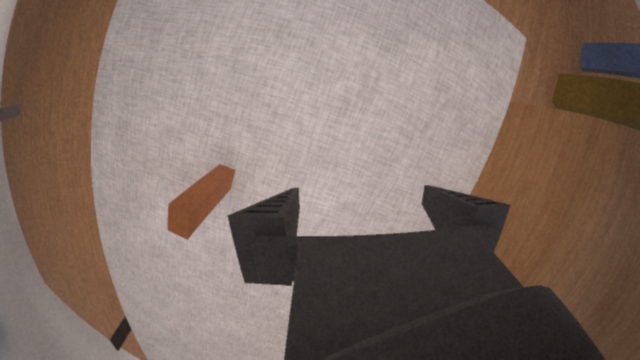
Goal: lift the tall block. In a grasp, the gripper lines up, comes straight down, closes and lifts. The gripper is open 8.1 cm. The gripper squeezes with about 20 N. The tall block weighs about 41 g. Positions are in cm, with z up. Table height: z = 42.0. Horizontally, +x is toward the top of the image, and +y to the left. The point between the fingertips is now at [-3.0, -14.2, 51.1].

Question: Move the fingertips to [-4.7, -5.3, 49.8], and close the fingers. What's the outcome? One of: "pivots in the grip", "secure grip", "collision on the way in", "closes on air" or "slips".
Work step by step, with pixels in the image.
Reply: Open fingertips: [191, 208] and [290, 209]
Their height above the table: 7.8 cm
Way in: a finger hits the tall block at [176, 212].
Answer: collision on the way in

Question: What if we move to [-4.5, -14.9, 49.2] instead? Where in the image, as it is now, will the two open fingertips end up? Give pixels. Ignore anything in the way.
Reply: [312, 205] and [417, 202]

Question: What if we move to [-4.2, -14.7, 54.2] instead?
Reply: [305, 243] and [445, 235]

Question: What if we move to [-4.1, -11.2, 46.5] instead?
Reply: [269, 186] and [365, 184]

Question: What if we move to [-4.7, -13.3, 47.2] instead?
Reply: [293, 196] and [391, 194]

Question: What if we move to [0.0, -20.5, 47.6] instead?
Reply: [387, 141] and [473, 144]

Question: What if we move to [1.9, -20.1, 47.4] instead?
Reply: [383, 115] and [471, 121]

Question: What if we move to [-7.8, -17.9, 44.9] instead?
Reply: [345, 216] and [423, 213]

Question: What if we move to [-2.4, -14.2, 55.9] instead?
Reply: [289, 231] and [460, 222]
